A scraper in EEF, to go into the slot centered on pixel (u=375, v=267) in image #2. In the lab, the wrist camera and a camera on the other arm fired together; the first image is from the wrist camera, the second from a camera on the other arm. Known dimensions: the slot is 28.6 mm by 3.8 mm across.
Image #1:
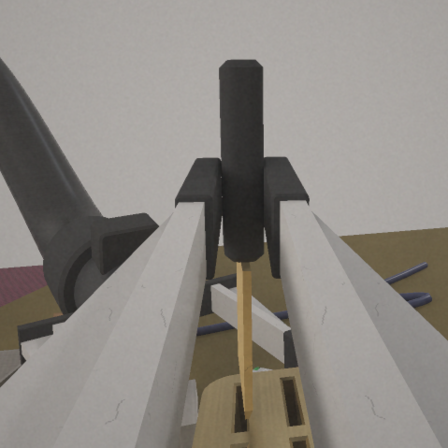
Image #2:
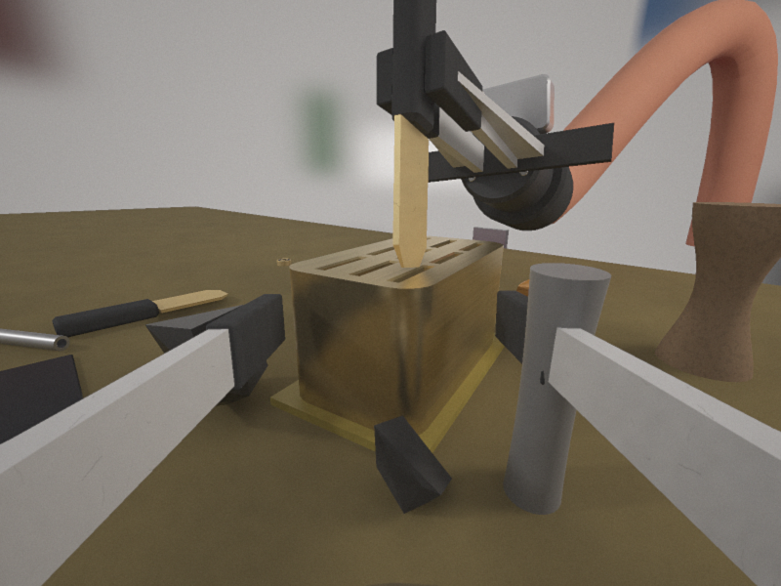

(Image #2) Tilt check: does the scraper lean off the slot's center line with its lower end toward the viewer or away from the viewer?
toward
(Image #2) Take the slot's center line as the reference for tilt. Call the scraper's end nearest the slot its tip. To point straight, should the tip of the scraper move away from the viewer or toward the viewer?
away
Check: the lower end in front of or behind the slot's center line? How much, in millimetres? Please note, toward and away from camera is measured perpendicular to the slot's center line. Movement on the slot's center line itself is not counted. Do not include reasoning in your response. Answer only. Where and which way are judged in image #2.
6.0 mm in front
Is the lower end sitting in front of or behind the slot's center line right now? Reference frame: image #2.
in front
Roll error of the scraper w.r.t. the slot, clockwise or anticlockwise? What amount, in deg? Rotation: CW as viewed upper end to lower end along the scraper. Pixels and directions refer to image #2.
4° anticlockwise
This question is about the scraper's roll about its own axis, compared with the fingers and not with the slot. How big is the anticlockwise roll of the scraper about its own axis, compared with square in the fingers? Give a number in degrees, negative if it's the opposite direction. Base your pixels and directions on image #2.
+4
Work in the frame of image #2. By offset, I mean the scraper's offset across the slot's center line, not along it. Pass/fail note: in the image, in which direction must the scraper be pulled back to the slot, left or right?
Left
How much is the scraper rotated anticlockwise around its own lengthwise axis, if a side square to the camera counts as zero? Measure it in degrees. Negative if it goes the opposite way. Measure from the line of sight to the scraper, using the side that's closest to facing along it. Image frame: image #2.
-23
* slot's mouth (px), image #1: (291, 398)
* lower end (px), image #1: (245, 402)
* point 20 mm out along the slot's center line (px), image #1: (283, 338)
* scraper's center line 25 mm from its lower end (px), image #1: (244, 331)
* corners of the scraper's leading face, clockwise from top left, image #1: (241, 386), (244, 386), (249, 419), (245, 419)
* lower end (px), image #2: (410, 267)
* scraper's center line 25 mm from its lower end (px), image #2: (411, 201)
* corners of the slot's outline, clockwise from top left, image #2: (350, 274), (390, 260), (397, 261), (359, 275)
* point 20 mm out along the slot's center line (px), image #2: (375, 217)
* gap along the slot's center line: 1.6 mm
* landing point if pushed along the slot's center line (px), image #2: (410, 271)
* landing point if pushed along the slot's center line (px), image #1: (245, 407)
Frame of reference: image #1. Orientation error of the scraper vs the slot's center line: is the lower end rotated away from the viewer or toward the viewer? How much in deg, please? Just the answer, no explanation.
11° away
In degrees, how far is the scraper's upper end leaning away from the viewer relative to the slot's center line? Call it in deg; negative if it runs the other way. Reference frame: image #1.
-11
